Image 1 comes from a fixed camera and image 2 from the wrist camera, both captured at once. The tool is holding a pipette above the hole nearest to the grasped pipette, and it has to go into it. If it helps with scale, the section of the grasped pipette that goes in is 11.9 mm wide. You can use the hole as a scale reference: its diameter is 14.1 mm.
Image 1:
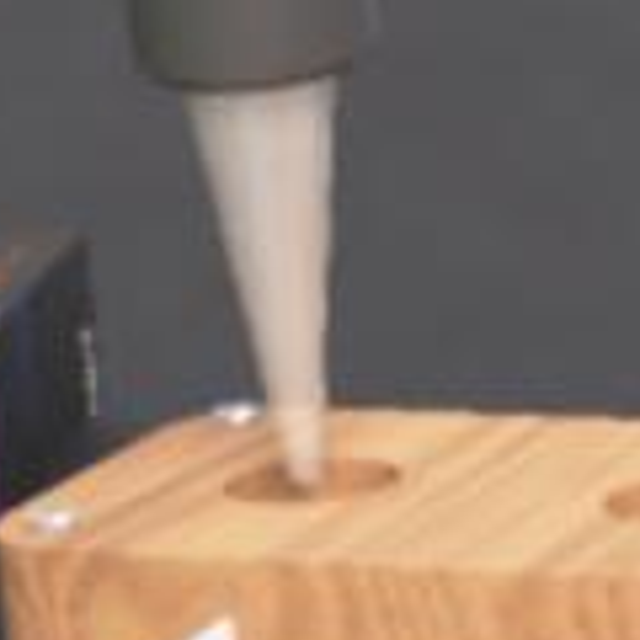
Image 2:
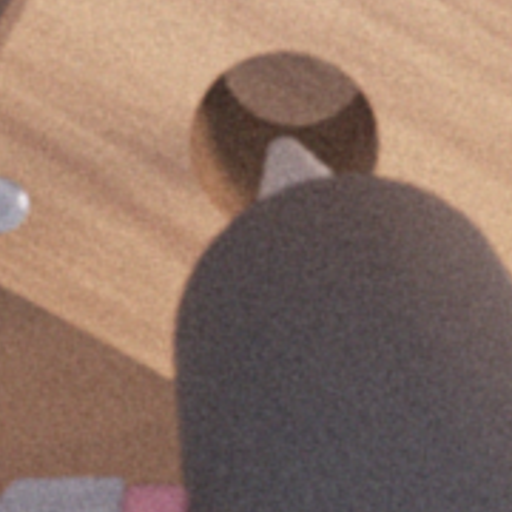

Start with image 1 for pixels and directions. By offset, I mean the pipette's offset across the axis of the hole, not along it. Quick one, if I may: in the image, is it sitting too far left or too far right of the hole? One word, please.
left
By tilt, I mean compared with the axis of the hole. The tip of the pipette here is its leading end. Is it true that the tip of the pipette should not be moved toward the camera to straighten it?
No
